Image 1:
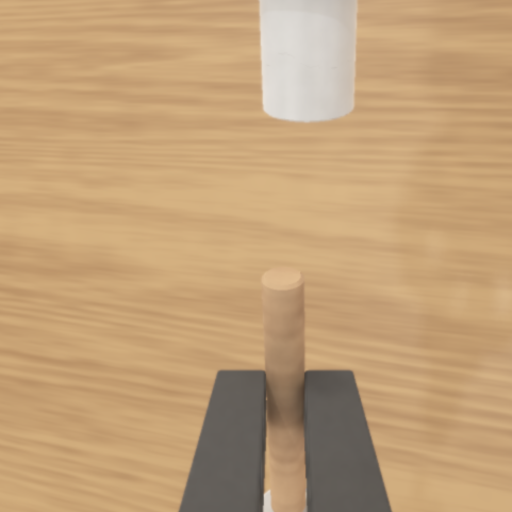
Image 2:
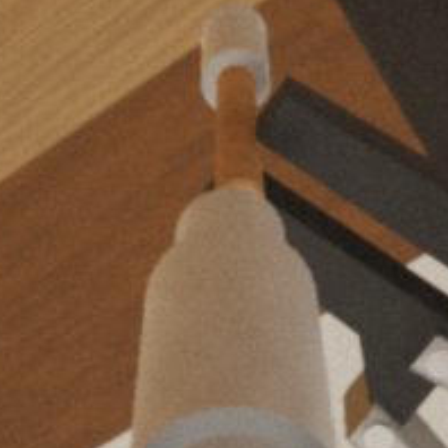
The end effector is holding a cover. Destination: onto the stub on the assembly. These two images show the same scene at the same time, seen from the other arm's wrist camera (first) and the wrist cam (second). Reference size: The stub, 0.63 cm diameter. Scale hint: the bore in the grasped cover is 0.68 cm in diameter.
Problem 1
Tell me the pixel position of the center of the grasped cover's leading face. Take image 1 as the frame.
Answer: [308, 108]
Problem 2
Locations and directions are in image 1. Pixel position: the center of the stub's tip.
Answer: [282, 275]
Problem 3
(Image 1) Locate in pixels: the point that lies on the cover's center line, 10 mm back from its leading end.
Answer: [308, 30]
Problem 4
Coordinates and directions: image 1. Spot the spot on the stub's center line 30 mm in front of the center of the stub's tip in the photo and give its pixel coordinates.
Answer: [277, 65]
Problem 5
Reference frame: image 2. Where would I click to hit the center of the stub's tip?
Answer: [239, 202]
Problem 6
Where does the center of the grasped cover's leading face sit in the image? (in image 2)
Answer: [230, 236]
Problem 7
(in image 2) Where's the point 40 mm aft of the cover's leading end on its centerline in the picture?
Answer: [233, 428]
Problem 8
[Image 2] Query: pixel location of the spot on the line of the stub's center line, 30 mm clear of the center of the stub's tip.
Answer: [243, 310]
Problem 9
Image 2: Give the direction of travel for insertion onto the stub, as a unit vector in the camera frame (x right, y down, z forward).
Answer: [0.00, -0.42, 0.91]
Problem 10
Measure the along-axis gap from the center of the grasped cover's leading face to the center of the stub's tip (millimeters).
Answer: 23.3 mm
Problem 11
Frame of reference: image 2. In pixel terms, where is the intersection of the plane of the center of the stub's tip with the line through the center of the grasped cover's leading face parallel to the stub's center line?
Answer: [228, 161]
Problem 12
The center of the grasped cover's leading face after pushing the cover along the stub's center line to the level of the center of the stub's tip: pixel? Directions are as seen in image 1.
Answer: [308, 260]
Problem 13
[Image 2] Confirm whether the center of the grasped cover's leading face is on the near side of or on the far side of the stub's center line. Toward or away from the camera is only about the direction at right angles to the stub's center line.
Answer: near side
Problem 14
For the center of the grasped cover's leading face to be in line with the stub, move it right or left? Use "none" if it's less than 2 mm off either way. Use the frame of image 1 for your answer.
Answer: left
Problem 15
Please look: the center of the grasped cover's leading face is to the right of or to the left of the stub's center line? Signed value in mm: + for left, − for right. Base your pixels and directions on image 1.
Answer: -3.9
